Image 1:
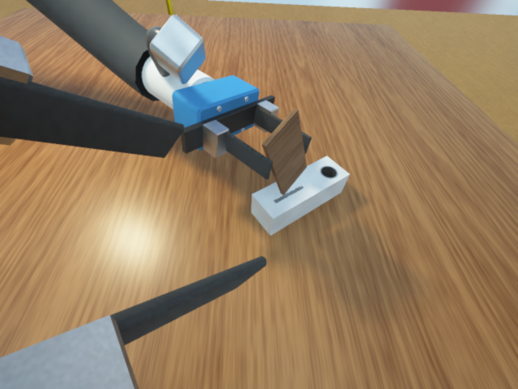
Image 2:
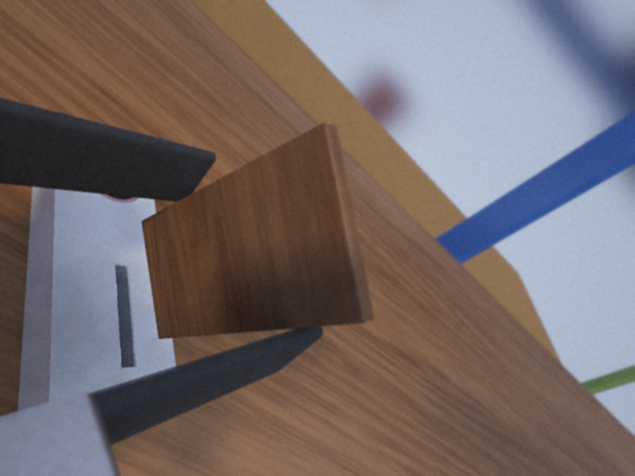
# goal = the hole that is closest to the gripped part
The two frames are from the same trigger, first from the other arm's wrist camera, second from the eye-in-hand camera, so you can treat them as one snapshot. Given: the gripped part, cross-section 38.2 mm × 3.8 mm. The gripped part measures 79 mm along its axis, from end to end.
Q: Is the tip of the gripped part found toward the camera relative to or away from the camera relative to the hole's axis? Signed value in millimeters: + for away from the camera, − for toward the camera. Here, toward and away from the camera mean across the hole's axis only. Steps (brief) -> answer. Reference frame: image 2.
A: Image 2: tip at (155, 278), hole at (124, 312)
Image 1: tip at (293, 180), hole at (289, 193)
Let g be the gap along the axis, d the offset away from image 2's camera, and s the offset to the right in image 2
s ≈ -0.3 mm
In image 2 it looks 13.2 mm out along the axis: 0.55 g + 0.84 d = 13.2
In image 1 it looks 1.7 mm across the axis (right is positive): 0.99 d + 0.15 s = 1.7
Solving: g = 21.3 mm, d = 1.8 mm
Answer: +1.8
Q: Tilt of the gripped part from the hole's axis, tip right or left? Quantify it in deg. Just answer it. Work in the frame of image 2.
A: Left, 14°
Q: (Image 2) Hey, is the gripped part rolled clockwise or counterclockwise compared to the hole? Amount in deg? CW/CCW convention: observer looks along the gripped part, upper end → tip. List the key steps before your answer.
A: Across its tip, its midline runs from (146, 221) to (164, 337)
Matched to the hole, that would run from (159, 222) to (151, 339)
So it's rolled about 12° counterclockwise
Answer: Counterclockwise, 12°
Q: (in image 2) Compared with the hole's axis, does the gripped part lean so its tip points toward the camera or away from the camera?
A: Away
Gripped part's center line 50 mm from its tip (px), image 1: (286, 150)
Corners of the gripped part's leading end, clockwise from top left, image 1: (303, 165), (306, 167), (283, 195), (280, 193)
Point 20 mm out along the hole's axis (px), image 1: (291, 181)
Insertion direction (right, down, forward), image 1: [-0.05, 0.63, 0.77]
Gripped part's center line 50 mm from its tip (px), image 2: (253, 249)
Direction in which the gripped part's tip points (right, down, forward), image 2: [-0.75, 0.20, 0.63]
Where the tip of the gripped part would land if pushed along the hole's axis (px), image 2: (127, 308)
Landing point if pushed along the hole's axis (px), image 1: (290, 193)
